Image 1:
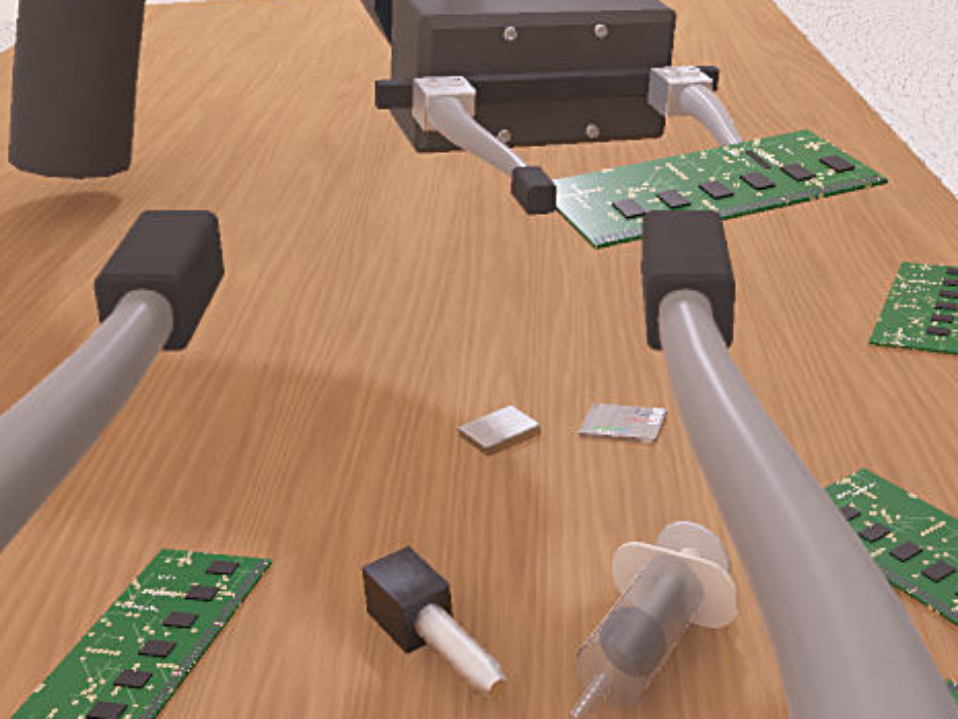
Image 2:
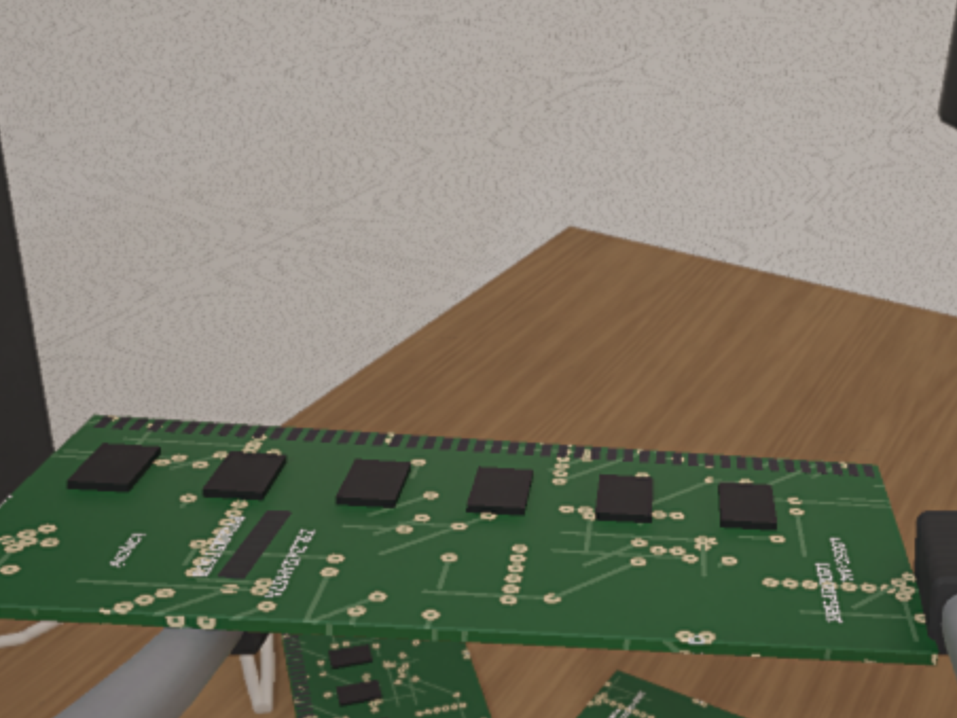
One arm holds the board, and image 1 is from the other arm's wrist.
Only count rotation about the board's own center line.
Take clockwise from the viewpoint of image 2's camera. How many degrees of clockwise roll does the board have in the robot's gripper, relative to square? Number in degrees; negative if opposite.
6

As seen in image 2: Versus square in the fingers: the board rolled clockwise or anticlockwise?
Clockwise

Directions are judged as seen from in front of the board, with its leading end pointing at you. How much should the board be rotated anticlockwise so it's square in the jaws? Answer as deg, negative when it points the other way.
-6
